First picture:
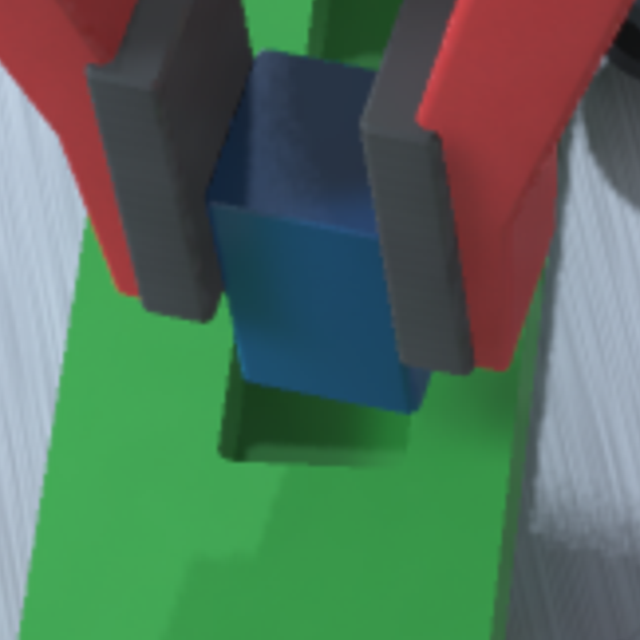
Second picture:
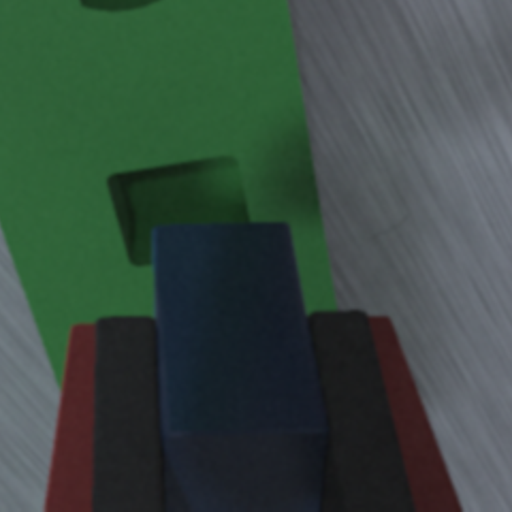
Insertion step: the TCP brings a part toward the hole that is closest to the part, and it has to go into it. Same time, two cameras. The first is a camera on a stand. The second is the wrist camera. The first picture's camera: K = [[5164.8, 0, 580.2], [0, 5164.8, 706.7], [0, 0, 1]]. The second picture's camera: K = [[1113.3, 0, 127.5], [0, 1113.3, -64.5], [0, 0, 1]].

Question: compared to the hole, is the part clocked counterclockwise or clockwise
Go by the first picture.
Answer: clockwise

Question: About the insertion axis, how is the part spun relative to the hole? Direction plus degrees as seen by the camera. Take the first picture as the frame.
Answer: CW 10°

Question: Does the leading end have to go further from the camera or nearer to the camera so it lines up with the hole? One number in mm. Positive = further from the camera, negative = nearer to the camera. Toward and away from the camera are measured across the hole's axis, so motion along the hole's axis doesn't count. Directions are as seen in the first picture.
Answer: 1

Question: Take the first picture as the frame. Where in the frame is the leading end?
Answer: (355, 322)

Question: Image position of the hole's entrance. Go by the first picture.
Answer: (320, 384)

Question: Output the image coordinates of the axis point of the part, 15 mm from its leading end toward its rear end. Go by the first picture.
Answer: (338, 229)

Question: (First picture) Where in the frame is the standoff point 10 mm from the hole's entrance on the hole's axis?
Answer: (309, 325)

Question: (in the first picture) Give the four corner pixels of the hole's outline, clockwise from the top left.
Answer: (238, 300), (424, 308), (404, 469), (215, 460)

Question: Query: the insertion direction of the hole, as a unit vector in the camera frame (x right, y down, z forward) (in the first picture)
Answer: [0.06, 0.47, 0.88]

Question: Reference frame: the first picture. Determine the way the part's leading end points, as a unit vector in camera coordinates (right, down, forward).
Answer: [0.06, 0.47, 0.88]

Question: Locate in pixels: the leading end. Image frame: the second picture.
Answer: (220, 270)

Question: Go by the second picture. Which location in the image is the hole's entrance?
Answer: (181, 212)

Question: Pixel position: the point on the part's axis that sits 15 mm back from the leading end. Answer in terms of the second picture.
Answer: (231, 372)

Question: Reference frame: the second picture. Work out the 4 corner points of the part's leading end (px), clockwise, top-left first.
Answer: (152, 223), (290, 219), (284, 315), (153, 318)

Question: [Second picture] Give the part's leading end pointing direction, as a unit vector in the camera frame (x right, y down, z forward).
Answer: [-0.01, -0.51, 0.86]

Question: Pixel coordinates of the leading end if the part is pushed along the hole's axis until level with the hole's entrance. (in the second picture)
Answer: (213, 207)

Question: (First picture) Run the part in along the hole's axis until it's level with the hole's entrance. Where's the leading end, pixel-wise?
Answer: (366, 386)

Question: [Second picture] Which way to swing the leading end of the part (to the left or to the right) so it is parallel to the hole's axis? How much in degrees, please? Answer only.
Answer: 0°
